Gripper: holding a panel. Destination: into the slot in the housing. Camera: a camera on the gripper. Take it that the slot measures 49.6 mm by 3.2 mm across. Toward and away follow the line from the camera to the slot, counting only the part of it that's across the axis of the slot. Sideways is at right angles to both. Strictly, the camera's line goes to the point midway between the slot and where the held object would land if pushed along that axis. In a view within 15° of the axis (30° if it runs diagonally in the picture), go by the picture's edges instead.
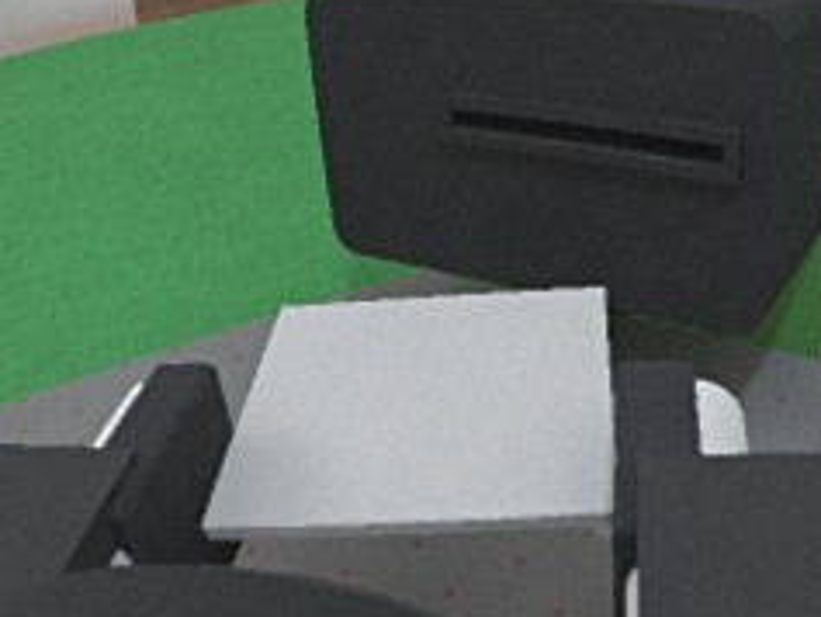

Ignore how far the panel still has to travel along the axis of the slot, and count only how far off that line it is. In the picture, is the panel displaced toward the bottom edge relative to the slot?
Yes

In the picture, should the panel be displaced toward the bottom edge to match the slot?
No

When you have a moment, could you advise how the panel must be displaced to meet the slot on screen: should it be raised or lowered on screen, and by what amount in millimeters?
Raised, 8.2 mm

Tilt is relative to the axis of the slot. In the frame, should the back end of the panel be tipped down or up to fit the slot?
up

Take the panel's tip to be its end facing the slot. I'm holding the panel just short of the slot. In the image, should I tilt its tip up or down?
Down

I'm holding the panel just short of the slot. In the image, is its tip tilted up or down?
Up

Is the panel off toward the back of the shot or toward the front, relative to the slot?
Toward the back

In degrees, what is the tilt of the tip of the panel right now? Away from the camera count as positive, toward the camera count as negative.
+19°

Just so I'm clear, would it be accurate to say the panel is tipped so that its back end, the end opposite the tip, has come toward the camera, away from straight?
Yes

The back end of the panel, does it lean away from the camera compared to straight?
No
